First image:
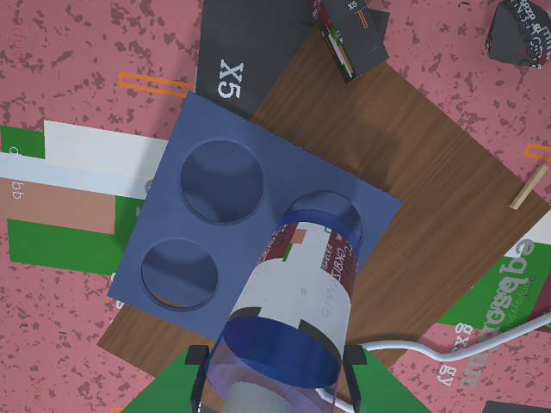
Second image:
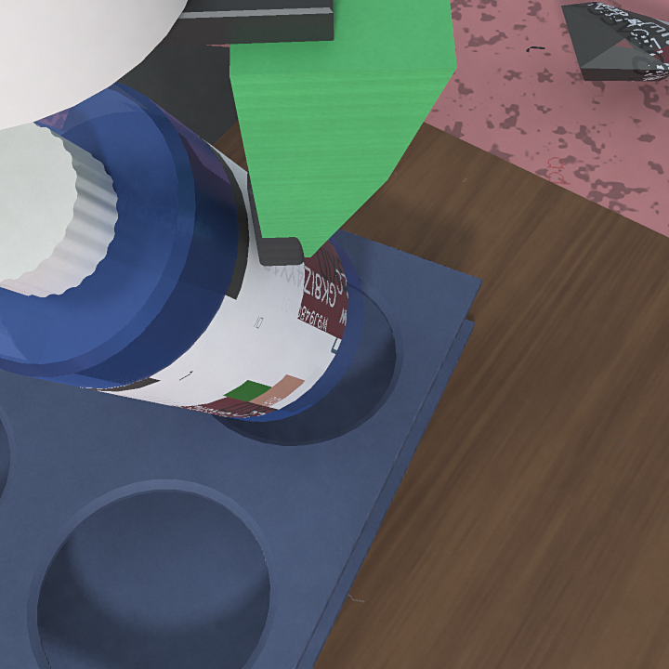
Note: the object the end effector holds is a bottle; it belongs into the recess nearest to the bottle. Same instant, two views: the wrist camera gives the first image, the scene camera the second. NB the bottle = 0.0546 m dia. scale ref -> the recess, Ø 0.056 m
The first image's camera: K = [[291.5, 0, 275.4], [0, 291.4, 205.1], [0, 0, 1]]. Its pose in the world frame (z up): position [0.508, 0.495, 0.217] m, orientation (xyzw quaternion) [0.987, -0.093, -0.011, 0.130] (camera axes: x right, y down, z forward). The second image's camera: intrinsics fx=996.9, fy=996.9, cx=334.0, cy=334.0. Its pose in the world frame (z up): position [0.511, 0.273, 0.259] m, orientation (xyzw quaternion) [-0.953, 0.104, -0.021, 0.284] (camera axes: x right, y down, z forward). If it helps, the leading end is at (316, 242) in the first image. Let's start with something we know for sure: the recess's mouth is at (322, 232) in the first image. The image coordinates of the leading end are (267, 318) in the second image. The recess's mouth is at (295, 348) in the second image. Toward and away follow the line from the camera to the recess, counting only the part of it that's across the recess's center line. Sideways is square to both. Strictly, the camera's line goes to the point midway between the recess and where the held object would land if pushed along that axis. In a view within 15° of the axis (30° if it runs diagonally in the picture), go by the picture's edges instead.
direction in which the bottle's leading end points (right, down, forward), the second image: [0.34, 0.17, 0.93]
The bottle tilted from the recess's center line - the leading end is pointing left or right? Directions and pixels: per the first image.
right
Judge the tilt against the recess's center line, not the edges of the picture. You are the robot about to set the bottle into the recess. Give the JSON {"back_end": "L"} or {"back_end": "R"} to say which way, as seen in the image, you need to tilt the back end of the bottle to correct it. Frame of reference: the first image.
{"back_end": "R"}
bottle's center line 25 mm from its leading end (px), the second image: (225, 299)
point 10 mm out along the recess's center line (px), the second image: (293, 328)
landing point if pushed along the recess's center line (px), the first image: (312, 233)
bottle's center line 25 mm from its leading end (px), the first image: (306, 270)
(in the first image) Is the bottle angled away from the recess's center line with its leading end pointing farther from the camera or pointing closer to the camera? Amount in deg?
13° closer
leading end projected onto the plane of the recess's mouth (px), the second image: (271, 351)
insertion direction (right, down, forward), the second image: [0.02, 0.55, 0.84]
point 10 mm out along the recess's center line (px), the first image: (324, 237)
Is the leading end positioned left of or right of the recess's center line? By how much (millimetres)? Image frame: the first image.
6 mm left
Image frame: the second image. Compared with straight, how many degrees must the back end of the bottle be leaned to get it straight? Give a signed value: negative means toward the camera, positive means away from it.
+20°
